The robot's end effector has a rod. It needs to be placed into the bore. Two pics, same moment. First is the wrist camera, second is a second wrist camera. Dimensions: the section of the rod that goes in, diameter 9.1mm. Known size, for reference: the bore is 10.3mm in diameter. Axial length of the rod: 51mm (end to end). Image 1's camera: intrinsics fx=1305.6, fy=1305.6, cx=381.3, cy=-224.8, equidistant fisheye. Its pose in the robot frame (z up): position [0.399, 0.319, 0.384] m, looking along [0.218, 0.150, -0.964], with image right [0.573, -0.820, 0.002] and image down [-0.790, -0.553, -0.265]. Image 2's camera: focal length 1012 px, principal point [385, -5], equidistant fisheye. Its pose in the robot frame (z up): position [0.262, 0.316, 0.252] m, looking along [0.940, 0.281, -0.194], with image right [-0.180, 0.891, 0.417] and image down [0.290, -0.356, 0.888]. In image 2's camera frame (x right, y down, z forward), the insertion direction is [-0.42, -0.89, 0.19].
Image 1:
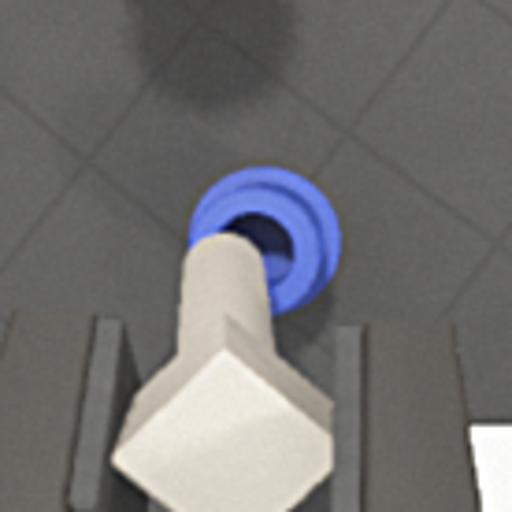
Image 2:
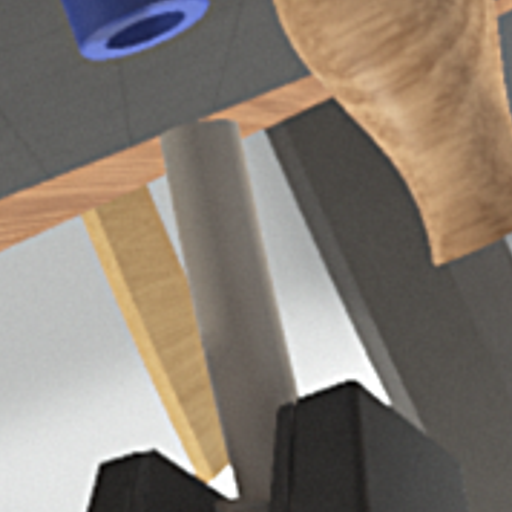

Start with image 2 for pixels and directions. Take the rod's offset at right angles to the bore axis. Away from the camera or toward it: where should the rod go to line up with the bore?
Away from it

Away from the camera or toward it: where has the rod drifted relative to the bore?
Toward it

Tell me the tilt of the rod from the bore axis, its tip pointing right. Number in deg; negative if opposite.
12

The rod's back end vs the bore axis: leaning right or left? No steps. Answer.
Left

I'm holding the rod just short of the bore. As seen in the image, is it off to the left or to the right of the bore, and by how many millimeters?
To the right, 1 mm

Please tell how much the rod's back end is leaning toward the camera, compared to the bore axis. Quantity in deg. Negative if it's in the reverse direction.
5

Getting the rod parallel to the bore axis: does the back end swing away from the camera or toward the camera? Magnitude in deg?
Away, 5°
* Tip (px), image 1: [223, 272]
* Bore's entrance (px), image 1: [253, 252]
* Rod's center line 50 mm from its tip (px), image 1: [230, 455]
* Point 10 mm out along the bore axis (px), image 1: [245, 260]
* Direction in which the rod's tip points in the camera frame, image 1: [-0.12, 0.08, 0.99]
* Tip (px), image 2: [198, 131]
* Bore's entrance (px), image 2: [145, 30]
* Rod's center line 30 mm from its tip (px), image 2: [256, 396]
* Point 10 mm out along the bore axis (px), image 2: [177, 109]
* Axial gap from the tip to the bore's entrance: 0.014 m
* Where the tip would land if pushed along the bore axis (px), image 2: [154, 22]
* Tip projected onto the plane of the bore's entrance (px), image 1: [236, 260]

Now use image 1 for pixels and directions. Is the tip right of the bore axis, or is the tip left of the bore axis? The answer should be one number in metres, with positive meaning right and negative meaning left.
-0.002

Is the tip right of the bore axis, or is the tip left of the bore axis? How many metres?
Left, 0.002 m
